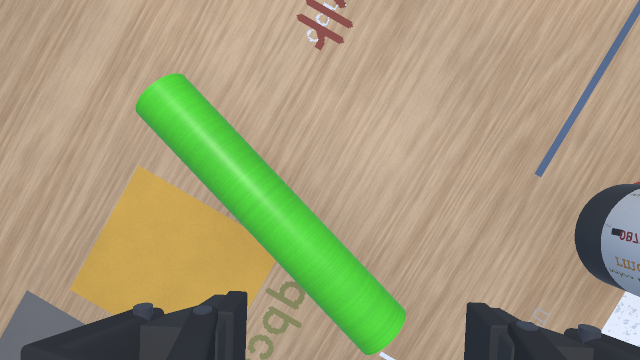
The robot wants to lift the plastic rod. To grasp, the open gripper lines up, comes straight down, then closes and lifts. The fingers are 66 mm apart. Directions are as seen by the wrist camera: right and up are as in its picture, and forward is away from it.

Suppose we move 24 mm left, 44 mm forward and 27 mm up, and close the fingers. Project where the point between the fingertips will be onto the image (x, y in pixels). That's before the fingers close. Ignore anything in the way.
(287, 227)

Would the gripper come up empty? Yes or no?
No

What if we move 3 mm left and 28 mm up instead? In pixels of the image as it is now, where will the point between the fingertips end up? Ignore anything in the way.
(344, 243)

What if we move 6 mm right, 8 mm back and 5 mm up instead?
(379, 332)

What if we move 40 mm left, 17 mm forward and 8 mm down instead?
(237, 337)
